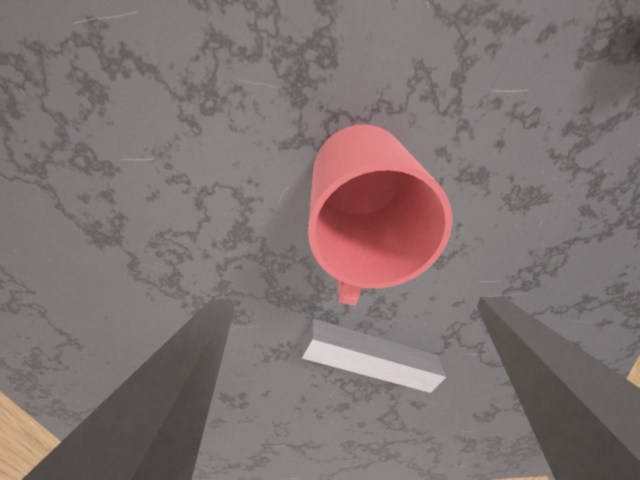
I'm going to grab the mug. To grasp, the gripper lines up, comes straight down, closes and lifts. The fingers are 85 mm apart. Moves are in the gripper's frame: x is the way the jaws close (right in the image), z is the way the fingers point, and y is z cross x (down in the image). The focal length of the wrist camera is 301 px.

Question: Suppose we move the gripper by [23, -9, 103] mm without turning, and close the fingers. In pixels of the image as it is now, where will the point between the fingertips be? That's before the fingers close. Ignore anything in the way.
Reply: [376, 177]

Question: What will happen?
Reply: It's held firmly, and lifts cleanly.

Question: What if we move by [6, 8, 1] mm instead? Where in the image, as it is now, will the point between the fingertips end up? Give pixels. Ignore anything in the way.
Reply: [369, 316]

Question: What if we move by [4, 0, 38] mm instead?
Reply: [355, 244]

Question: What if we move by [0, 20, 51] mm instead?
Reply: [344, 265]

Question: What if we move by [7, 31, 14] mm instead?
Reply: [364, 333]

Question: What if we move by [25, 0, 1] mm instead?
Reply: [425, 299]

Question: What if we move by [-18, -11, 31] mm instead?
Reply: [306, 232]

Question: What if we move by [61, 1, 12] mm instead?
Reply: [512, 281]

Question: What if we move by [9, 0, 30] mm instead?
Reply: [368, 254]
